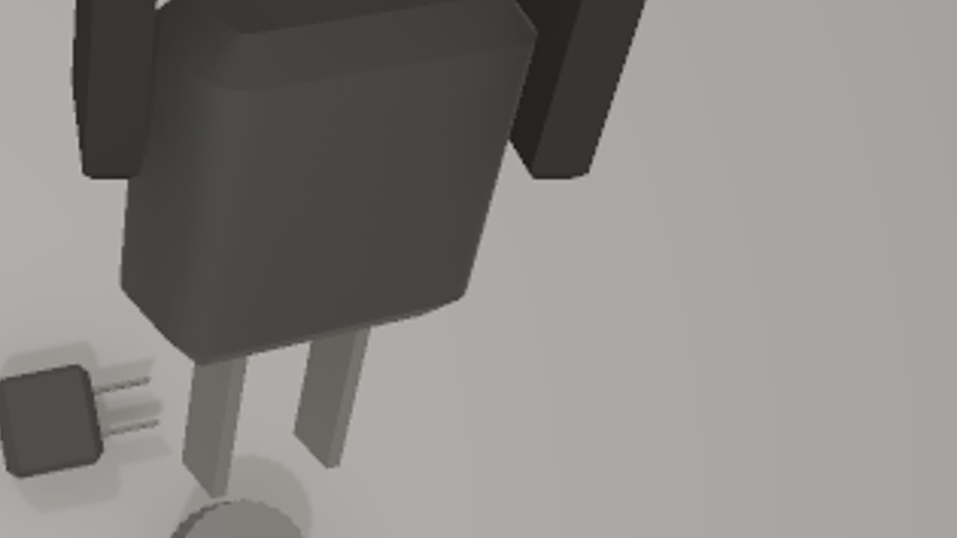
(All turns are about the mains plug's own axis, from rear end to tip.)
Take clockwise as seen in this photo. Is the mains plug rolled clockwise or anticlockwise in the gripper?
Anticlockwise
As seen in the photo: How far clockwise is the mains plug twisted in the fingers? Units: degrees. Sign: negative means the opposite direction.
-21.2
